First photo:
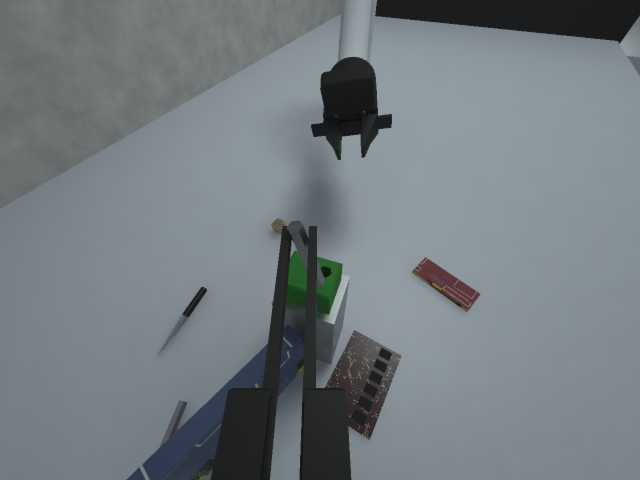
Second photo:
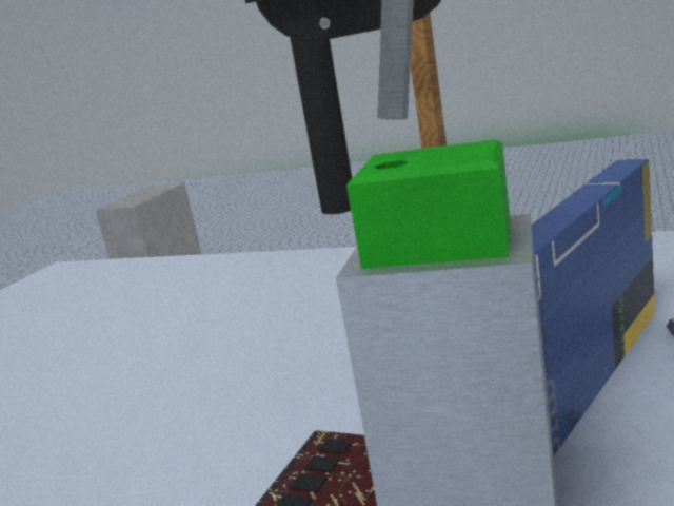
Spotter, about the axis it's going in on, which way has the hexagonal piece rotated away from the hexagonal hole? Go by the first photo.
Counterclockwise
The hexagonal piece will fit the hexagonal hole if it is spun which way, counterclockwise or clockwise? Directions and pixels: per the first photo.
clockwise
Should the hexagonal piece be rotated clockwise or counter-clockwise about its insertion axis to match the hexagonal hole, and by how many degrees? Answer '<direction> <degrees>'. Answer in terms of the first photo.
clockwise 20
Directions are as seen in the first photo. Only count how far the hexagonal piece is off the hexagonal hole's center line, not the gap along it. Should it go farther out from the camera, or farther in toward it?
Farther out from the camera, 15 mm.
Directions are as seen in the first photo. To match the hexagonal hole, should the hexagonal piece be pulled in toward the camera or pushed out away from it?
Pushed out
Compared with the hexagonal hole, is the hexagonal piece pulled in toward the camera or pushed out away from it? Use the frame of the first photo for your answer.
Pulled in
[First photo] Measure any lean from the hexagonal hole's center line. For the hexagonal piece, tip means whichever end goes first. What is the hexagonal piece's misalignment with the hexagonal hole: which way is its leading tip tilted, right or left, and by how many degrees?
Right, 11 degrees
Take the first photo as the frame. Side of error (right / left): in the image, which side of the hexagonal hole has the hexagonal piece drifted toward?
Left
